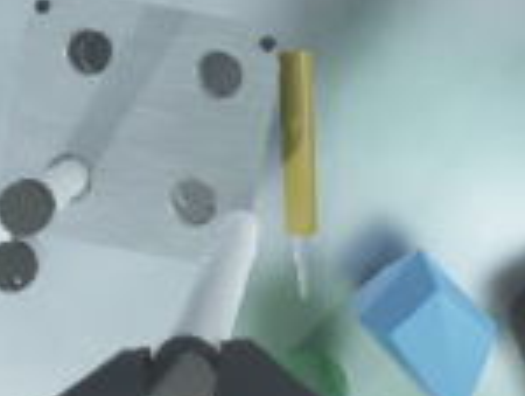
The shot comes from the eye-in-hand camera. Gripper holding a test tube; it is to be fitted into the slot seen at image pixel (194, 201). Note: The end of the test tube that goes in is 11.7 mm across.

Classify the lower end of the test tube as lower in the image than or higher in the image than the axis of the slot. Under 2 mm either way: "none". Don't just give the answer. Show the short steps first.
Tip at (241, 229), slot at (194, 201)
Gap along the axis ≈ 16.9 mm
Pushed straight in, it lands at (241, 218)
Its miss has a component of 16.8 px down in the image
Scale that way ≈ 3.16 px/mm
Offset = 16.8 / 3.16 = 5.3 mm
=> Lower

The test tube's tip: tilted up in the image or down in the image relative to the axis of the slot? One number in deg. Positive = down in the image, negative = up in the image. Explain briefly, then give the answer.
Tip at (241, 229)
50 mm back along its center line: (218, 289)
If it were straight, that would be at (239, 270)
The difference has a component of 19.4 px down in the image
At about 4.1 px/mm, that's 19.4 / 4.1 = 4.7 mm
Its back end leans asin(4.7 / 50) = 5° that way, so its tip points up in the image
=> -5

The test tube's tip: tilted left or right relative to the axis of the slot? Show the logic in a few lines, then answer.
Tip at (241, 229)
50 mm back along its center line: (218, 289)
If it were straight, that would be at (239, 270)
The difference has a component of 21.5 px left
At about 4.23 px/mm, that's 21.5 / 4.23 = 5.1 mm
Its back end leans asin(5.1 / 50) = 6° that way, so its tip points right
=> Right

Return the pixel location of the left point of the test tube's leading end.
(223, 228)

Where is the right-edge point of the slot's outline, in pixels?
(216, 201)

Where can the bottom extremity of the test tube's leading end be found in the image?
(241, 246)

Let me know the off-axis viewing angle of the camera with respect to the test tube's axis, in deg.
18

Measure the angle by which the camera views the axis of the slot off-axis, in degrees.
10
